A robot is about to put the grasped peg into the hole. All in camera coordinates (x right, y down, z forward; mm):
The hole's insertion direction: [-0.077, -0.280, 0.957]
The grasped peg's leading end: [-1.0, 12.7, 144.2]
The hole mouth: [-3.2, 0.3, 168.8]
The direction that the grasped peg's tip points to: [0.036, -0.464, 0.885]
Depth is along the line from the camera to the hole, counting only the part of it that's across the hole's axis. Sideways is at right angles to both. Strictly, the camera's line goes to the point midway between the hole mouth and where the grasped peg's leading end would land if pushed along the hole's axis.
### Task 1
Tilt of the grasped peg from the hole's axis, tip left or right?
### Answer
Right

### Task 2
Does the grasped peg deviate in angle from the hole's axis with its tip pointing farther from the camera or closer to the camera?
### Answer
Closer

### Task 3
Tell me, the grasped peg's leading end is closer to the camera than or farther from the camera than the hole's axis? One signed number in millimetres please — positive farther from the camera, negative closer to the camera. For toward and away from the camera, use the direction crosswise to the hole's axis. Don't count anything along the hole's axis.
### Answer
5
